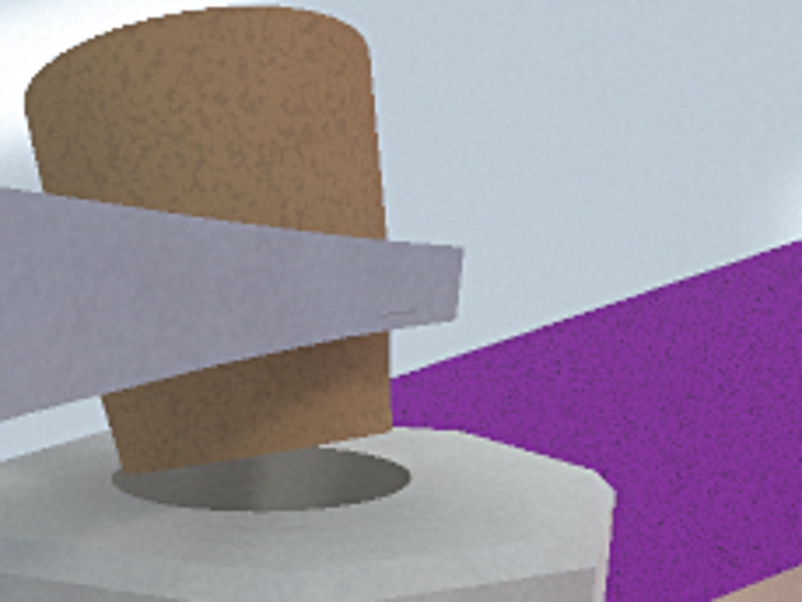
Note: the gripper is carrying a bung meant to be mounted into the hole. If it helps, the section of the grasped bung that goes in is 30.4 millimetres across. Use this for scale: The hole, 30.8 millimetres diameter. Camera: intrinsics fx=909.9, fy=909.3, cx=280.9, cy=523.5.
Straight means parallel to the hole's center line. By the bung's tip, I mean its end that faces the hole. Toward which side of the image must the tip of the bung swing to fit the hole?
Left
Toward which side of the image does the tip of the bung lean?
Right
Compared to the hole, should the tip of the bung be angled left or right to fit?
Left.
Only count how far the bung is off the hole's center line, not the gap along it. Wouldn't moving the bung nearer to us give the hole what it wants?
No
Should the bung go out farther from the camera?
Yes
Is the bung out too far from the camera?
No
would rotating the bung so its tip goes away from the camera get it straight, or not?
yes
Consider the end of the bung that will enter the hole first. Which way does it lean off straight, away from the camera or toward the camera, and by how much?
Toward the camera, 10°
